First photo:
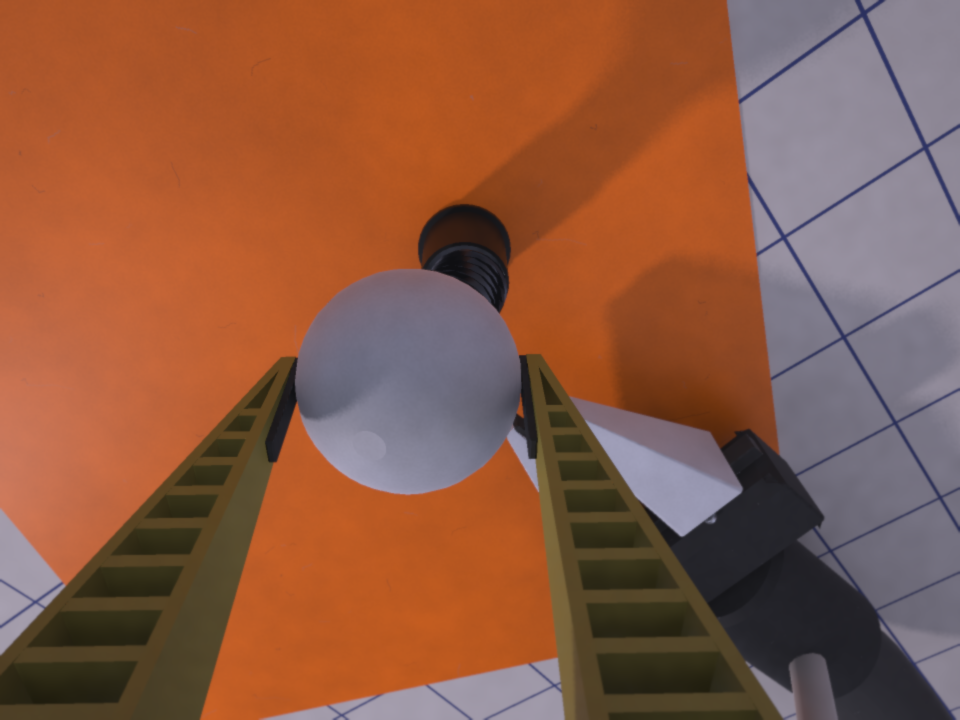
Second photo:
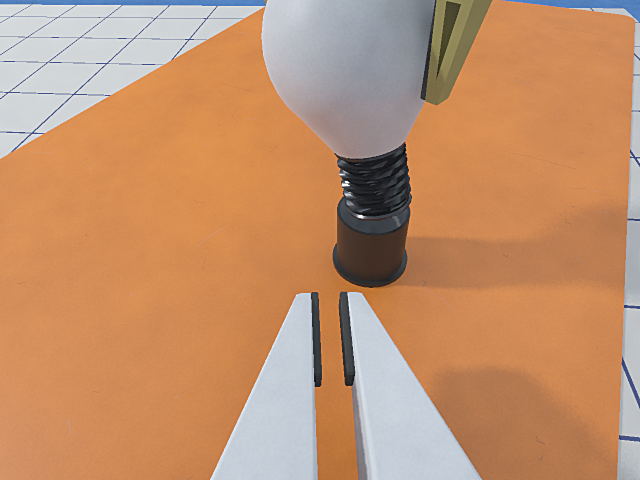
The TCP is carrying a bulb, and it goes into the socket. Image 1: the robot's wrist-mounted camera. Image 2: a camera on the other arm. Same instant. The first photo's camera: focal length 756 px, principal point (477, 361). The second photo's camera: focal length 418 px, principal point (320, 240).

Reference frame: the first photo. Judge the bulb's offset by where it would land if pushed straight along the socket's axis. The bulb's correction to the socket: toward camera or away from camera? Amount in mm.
Away from camera, 0.9 mm.

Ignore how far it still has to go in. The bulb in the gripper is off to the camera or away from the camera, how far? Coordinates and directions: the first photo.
To the camera, 0.9 mm.

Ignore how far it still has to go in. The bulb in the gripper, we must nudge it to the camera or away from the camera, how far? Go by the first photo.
Away from the camera, 0.9 mm.

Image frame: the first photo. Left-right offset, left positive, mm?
-1.6 mm

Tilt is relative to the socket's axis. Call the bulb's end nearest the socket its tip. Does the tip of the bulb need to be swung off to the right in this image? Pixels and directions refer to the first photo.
No.

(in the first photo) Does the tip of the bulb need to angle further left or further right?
Further left

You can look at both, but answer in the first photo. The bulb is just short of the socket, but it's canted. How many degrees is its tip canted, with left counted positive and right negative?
-15°
